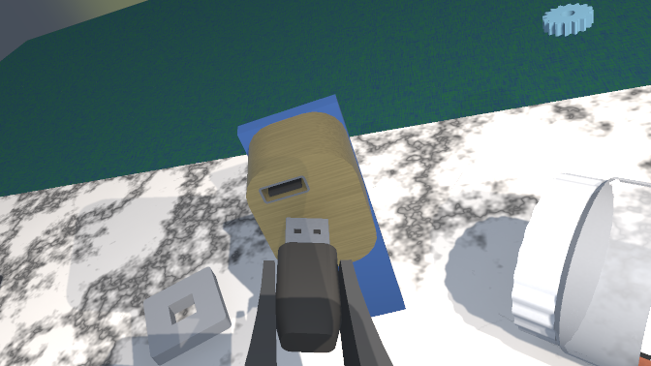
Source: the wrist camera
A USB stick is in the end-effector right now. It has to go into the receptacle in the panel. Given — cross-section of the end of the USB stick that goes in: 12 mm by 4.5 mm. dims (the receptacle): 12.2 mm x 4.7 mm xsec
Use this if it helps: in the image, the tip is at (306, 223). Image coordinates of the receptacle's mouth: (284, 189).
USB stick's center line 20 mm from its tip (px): (307, 276)
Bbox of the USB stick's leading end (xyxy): [285, 216, 328, 229]
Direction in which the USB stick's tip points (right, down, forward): [0.04, -0.60, 0.80]
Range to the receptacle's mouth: 13.8 cm
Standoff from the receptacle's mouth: 2 mm
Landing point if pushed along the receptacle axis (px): (306, 218)
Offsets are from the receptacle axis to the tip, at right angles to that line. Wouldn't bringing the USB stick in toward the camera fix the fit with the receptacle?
Yes
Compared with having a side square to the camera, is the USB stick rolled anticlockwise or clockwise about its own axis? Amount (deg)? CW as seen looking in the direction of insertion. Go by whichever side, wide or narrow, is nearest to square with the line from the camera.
2.8 degrees clockwise
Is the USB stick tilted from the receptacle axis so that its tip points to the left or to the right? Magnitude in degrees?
3.2 degrees right
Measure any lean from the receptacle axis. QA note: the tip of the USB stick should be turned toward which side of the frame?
Left
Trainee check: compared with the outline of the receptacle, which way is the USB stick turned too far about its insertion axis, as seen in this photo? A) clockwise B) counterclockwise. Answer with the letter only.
A
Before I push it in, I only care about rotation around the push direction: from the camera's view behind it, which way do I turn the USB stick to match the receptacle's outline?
Counterclockwise
